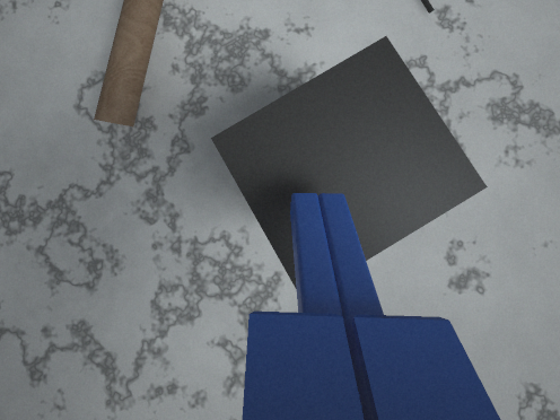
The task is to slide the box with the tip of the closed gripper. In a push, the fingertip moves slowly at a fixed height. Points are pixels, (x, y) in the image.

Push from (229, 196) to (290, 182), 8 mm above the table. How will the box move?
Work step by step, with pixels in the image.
In the image, it goes mostly right.
The center of mass is at (321, 158). Projected to the push's height, it's at (309, 156).
The push's line passes below the center of mass.
Pushing right, below the center of mass, turns it counterclockwise.
Answer: It slides, and turns counterclockwise by about 15° (seen from above).
